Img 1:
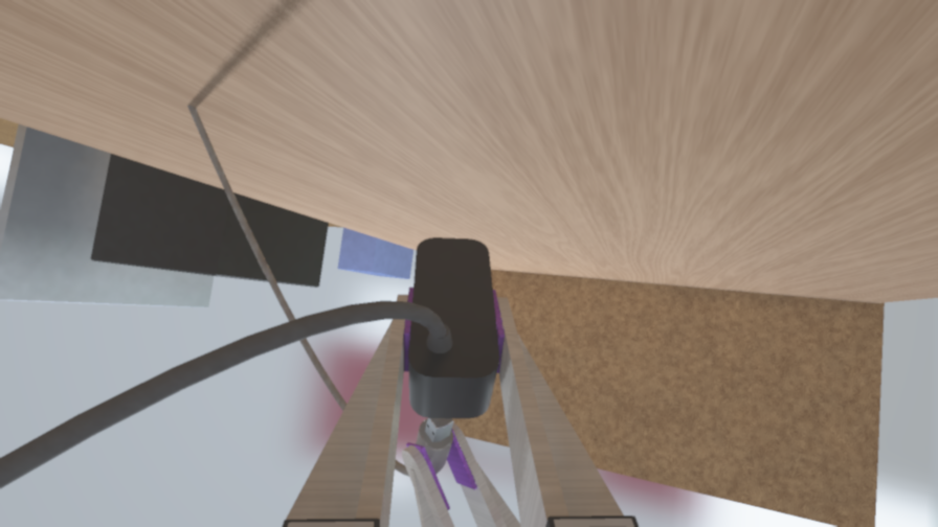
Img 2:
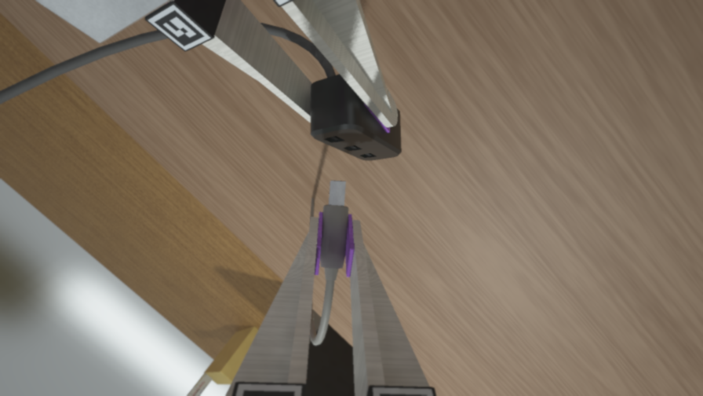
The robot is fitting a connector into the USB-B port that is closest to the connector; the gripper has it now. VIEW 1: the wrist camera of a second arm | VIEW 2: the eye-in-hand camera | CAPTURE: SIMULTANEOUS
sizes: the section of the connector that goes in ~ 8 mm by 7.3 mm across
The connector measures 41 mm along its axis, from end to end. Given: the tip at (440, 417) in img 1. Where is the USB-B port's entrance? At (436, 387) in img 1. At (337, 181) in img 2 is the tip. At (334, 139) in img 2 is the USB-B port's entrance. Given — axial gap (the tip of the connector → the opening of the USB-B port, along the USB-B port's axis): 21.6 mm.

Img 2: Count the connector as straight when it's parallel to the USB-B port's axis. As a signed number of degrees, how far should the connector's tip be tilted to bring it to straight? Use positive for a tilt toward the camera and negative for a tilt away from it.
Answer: -3°
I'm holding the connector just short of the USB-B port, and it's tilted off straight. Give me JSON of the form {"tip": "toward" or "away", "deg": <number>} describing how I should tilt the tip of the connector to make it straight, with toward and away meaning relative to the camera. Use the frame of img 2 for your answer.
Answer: {"tip": "away", "deg": 3}
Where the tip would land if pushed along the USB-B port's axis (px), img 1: (442, 387)
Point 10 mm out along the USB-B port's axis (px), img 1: (435, 402)
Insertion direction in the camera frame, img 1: [0.08, -0.72, -0.69]
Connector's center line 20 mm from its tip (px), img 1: (434, 441)
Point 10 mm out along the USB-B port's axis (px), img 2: (334, 159)
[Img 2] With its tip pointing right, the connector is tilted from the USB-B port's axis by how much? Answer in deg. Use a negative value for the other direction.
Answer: 5
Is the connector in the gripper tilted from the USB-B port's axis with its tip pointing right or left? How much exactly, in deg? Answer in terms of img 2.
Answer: 5° right
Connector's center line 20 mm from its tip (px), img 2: (334, 222)
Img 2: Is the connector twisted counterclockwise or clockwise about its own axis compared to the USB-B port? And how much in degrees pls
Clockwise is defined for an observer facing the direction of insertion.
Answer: 36° clockwise
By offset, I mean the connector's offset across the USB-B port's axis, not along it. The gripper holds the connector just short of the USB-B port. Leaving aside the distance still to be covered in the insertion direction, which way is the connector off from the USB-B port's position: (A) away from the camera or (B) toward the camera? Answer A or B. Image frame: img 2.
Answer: B
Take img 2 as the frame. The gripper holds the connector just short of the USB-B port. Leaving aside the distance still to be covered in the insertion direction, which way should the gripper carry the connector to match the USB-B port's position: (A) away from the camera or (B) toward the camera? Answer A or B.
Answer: A
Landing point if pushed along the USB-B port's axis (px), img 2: (337, 138)
